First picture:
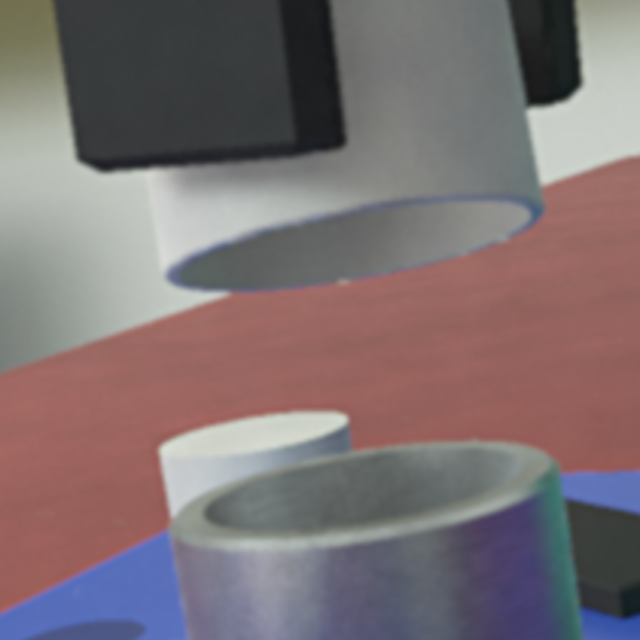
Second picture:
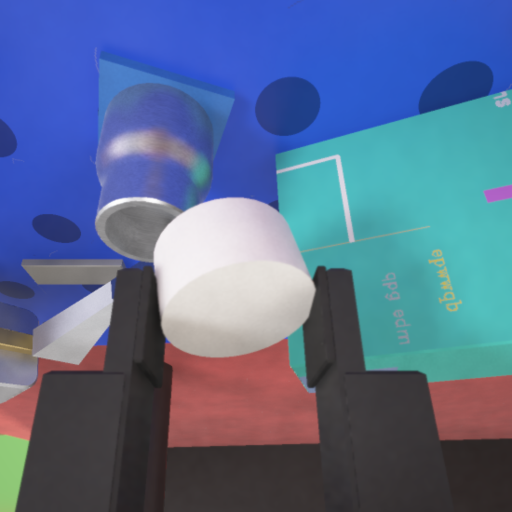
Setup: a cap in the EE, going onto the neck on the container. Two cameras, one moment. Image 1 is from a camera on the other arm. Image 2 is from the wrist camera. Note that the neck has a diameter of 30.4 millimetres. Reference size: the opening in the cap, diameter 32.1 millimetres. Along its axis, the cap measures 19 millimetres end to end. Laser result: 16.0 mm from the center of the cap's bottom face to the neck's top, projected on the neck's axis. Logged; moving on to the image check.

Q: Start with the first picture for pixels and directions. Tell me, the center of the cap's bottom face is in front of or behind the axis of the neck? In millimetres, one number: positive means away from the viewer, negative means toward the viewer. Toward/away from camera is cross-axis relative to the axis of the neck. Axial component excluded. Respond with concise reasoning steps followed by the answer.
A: The first picture: leading end at (354, 248), neck at (362, 486)
The second picture: leading end at (224, 254), neck at (148, 235)
Let g be the gap along the axis, d the offset away from the first picture's camera, and s the offset to the right in the first picture
s ≈ 2.4 mm
In the first picture it looks 21.1 mm out along the axis: 0.98 g + 0.21 d = 21.1
In the second picture it looks 18.9 mm across the axis (right is positive): 0.65 d + 0.76 s = 18.9
Solving: g = 15.9 mm, d = 26.3 mm
Final answer: 26.3
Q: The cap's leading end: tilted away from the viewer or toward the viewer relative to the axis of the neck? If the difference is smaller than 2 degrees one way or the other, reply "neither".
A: Toward
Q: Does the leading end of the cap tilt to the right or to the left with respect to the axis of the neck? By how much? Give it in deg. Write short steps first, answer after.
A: Leading end at (354, 248)
10 mm back along its center line: (335, 141)
If it were straight, that would be at (337, 137)
The difference has a component of 1.9 px to the left
At about 11.16 px/mm, that's 1.9 / 11.16 = 0.2 mm
Its tail end leans asin(0.2 / 10) = 1° that way, so its leading end points to the right
Final answer: 1 degree right
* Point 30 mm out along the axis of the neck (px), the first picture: (300, 96)
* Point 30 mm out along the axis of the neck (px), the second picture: (136, 326)
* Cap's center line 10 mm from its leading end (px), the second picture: (232, 284)
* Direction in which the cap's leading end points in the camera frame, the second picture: [-0.21, -0.79, 0.58]
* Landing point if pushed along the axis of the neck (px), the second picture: (224, 205)
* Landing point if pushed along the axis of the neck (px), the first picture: (381, 422)
